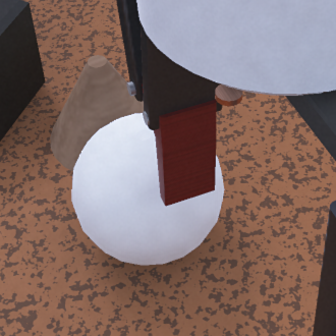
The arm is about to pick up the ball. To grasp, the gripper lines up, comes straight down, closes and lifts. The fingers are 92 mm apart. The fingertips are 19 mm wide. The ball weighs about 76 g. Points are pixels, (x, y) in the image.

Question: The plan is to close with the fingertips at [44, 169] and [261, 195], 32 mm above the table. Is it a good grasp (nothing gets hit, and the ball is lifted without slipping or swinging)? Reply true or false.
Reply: true
